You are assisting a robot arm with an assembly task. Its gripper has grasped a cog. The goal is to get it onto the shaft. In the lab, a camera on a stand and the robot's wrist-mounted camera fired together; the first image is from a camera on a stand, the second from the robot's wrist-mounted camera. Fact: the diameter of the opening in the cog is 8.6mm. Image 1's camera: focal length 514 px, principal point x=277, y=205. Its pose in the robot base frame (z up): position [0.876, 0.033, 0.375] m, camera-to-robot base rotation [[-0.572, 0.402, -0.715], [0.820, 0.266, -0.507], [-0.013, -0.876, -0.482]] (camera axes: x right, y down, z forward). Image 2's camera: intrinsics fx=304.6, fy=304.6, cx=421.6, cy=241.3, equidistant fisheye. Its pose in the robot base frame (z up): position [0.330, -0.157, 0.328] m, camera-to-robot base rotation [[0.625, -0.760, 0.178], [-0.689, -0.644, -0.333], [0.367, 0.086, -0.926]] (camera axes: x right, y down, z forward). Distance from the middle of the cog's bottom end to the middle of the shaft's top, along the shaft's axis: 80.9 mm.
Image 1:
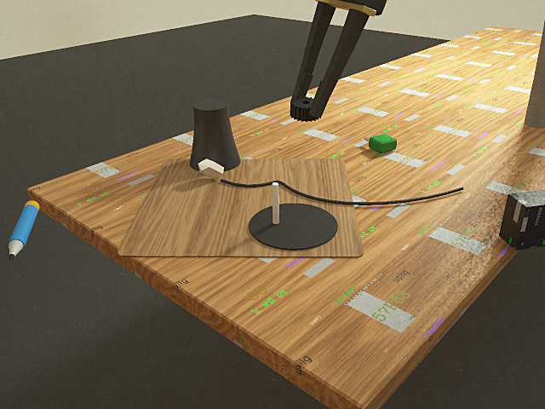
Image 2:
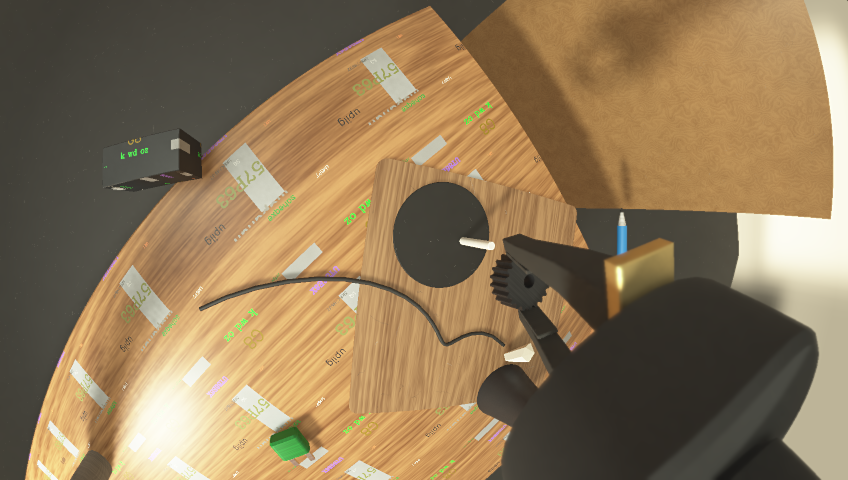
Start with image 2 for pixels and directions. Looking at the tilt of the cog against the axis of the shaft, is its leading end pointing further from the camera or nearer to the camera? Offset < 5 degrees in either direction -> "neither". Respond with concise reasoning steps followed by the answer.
Leading end at x=513, y=278
10 mm back along its center line: x=522, y=280
If it were straight, that would be at x=522, y=281
The difference has a component of 0.5 px nearer to the camera
At about 1.18 px/mm, that's 0.5 / 1.18 = 0.4 mm
Its tail end leans asin(0.4 / 10) = 2° that way, so its leading end points further from the camera
Answer: neither
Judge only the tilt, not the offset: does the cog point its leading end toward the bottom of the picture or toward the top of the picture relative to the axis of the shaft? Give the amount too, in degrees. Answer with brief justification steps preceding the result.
Leading end at x=513, y=278
10 mm back along its center line: x=522, y=280
If it were straight, that would be at x=522, y=281
The difference has a component of 1.1 px toward the top of the picture
At about 1.62 px/mm, that's 1.1 / 1.62 = 0.7 mm
Its tail end leans asin(0.7 / 10) = 4° that way, so its leading end points toward the bottom of the picture
Answer: 4 degrees down
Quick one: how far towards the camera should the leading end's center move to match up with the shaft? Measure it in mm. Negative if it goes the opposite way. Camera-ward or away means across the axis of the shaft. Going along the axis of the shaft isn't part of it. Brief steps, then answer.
Image 2: leading end at x=513, y=278, shaft at x=491, y=245
Image 1: leading end at x=305, y=115, shaft at x=275, y=183
Let g be the gap along the axis, d the offset away from image 2's camera, and s the offset downward in image 2
s ≈ 20.4 mm
In image 2 it looks 17.4 mm out along the axis: 0.58 g + 0.82 d - 0.05 s = 17.4
In image 1 it looks 79.5 mm out along the axis: 0.9 g + 0.06 d + 0.44 s = 79.5
Solving: g = 80.7 mm, d = -34.6 mm
Answer: -34.6
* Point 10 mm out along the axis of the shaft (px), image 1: x=275, y=176
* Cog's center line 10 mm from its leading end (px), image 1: x=305, y=107
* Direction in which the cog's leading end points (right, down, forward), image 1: [-0.02, 0.84, 0.55]
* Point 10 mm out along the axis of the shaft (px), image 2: x=498, y=247
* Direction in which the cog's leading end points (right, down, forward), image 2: [-0.35, -0.01, 0.94]
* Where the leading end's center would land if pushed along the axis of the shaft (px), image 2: x=455, y=260
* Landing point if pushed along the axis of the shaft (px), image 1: x=304, y=177
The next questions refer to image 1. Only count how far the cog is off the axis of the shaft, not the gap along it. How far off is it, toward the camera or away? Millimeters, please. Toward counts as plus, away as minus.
-17.0 mm
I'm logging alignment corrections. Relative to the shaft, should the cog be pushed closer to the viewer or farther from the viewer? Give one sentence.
It should be pushed closer to the viewer.
